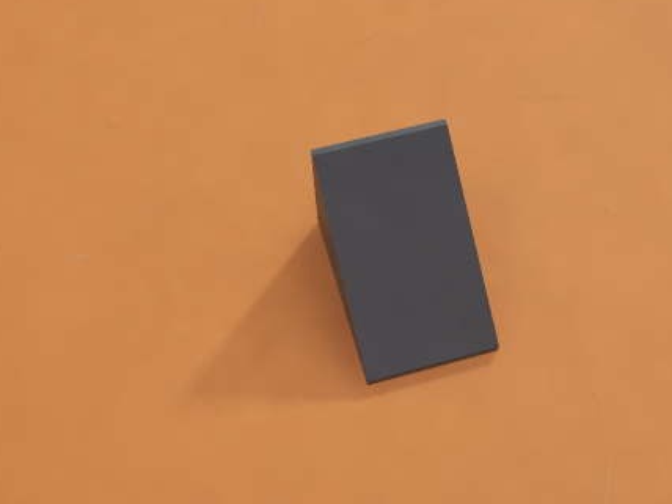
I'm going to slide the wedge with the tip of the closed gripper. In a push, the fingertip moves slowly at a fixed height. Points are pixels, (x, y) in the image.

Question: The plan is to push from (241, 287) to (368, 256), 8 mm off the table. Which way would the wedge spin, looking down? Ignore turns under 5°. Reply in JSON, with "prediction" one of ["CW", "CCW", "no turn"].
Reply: {"prediction": "no turn"}
